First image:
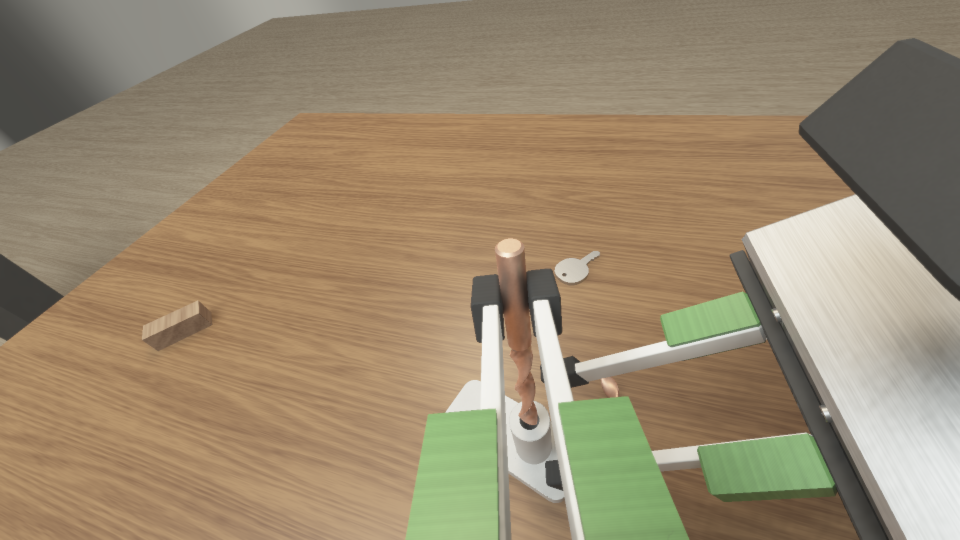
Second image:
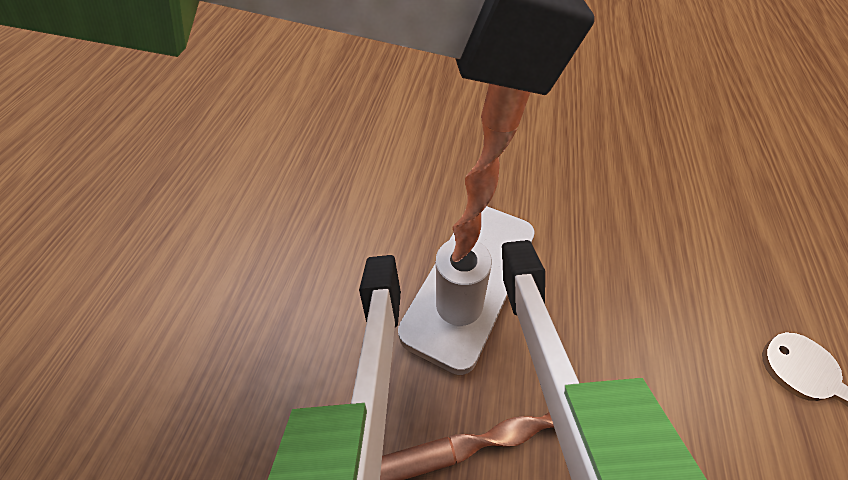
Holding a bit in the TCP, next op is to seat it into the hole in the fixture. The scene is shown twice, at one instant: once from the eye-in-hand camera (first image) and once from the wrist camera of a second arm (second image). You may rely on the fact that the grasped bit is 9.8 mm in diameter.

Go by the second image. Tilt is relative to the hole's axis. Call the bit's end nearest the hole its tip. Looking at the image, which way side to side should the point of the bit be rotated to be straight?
Right

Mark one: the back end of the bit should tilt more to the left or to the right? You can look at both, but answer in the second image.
left

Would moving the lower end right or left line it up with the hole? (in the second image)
right
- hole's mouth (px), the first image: (529, 419)
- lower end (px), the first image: (528, 419)
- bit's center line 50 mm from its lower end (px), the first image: (521, 359)
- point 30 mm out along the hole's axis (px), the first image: (525, 394)
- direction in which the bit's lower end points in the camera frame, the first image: [0.12, 0.77, 0.63]
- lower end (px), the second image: (459, 252)
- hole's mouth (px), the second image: (463, 259)
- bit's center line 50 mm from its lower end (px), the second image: (489, 153)
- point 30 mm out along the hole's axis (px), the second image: (468, 210)
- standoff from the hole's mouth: 5 mm
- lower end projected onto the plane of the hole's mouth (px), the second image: (458, 259)
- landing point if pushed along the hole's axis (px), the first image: (528, 423)
